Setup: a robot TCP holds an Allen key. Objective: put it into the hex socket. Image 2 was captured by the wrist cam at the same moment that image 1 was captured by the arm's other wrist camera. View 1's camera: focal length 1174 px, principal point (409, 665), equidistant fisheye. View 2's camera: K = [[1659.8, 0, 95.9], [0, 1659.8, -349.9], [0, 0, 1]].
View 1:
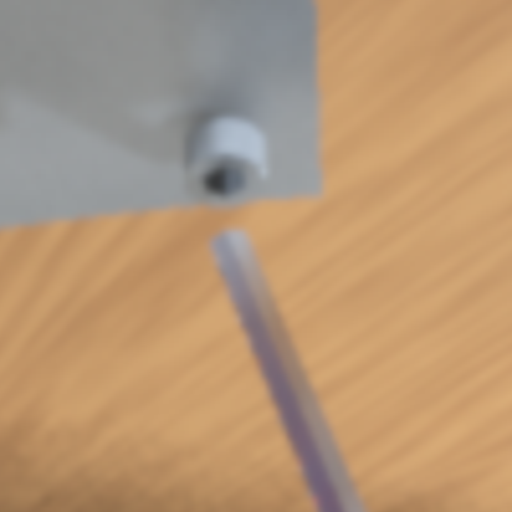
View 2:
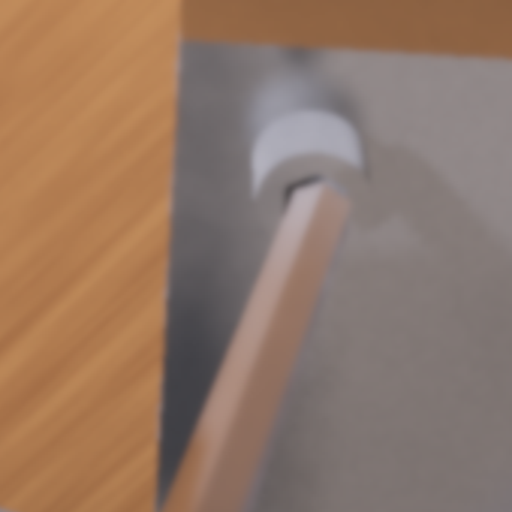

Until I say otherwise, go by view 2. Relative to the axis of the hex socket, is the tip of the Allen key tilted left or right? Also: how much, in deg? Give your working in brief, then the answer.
Tip at (323, 207)
20 mm back along its center line: (250, 400)
If it were straight, that would be at (347, 416)
The difference has a component of 95.1 px left
At about 16.86 px/mm, that's 95.1 / 16.86 = 5.6 mm
Its rear end leans asin(5.6 / 20) = 16° that way, so its tip points right
Answer: right, 16 deg
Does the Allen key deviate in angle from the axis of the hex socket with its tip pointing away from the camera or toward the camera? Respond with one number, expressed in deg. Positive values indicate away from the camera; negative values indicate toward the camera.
3
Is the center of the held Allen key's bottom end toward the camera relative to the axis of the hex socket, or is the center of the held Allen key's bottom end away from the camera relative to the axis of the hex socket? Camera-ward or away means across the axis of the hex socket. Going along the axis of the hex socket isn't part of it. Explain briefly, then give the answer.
View 2: tip at (323, 207), hex socket at (314, 203)
View 1: tip at (227, 240), hex socket at (224, 181)
Let g be the gap along the axis, d the offset away from view 2's camera, and s the offset to the right in view 2
s ≈ 0.6 mm
In view 2 it looks 0.4 mm out along the axis: 0.58 g + 0.81 d = 0.4
In view 1 it looks 6.4 mm out along the axis: 0.75 g - 0.64 d + 0.16 s = 6.4
Solving: g = 5.5 mm, d = -3.4 mm
Answer: toward
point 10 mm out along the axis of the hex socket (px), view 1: (225, 253)
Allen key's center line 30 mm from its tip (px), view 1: (323, 469)
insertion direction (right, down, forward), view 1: [-0.09, -0.95, 0.30]
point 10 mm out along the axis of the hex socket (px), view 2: (324, 292)
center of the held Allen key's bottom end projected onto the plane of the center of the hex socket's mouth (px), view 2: (318, 162)
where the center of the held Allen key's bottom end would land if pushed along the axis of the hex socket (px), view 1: (227, 202)
